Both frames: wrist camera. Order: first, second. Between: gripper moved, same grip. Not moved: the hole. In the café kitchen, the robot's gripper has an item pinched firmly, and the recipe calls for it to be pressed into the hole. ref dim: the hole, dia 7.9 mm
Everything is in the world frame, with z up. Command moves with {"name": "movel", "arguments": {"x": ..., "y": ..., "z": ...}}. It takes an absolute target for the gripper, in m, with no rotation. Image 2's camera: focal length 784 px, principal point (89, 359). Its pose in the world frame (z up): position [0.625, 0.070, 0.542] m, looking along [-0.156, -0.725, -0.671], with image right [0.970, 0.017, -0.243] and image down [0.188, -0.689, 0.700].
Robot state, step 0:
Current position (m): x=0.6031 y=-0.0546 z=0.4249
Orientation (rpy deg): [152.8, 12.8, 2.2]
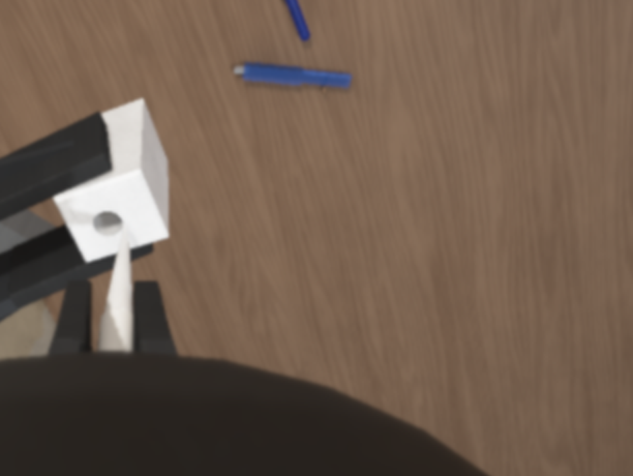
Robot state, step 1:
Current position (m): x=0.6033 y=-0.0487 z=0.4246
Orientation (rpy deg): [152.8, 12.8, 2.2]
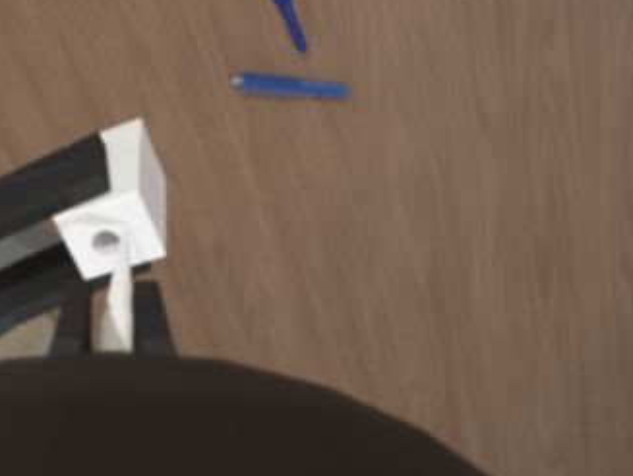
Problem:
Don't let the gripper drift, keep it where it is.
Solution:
{"name": "movel", "arguments": {"x": 0.6033, "y": -0.0487, "z": 0.4246}}
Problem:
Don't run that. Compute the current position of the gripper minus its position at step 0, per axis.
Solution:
x=0.0002 y=0.0059 z=-0.0003
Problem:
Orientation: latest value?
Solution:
[152.8, 12.8, 2.2]
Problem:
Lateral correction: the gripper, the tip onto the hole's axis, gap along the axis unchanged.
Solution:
{"name": "movel", "arguments": {"x": 0.5985, "y": -0.0552, "z": 0.4258}}
